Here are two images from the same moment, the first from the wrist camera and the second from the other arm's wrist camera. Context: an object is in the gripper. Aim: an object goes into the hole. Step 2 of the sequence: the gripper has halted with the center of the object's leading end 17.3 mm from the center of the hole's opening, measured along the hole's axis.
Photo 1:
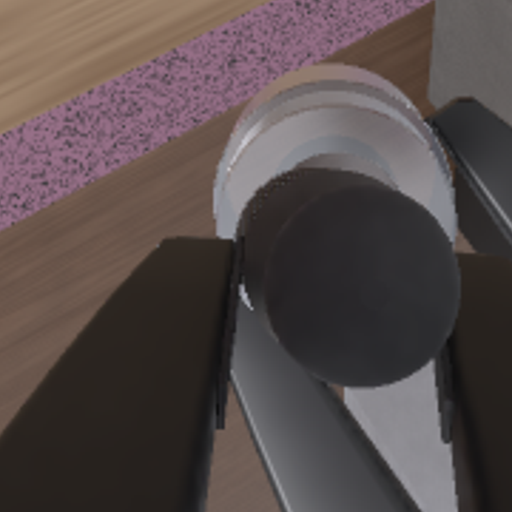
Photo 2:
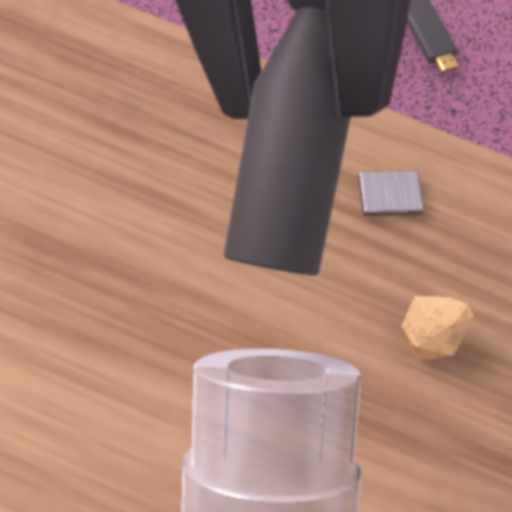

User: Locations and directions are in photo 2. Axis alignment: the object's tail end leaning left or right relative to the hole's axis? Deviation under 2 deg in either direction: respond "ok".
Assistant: right

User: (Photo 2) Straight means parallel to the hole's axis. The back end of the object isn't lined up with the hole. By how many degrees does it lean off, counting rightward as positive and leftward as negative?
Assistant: +8°

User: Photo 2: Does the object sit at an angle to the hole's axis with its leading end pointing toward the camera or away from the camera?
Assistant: toward

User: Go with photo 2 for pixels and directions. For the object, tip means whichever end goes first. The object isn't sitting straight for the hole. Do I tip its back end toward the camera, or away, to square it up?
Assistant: Toward

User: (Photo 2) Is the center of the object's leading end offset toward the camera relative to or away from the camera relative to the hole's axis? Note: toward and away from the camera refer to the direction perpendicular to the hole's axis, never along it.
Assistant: away

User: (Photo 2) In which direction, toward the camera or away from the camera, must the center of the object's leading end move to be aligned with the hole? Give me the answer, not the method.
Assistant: toward
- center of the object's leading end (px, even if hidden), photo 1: [311, 245]
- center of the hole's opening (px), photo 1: [336, 224]
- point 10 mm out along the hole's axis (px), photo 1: [338, 240]
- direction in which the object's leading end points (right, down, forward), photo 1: [-0.09, 0.17, 0.98]
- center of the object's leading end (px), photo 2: [270, 266]
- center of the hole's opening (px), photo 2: [277, 367]
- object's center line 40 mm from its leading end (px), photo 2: [316, 28]
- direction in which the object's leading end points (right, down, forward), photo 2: [-0.19, 0.97, 0.16]
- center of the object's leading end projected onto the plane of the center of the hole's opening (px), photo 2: [265, 363]
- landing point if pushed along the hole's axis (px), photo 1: [310, 217]
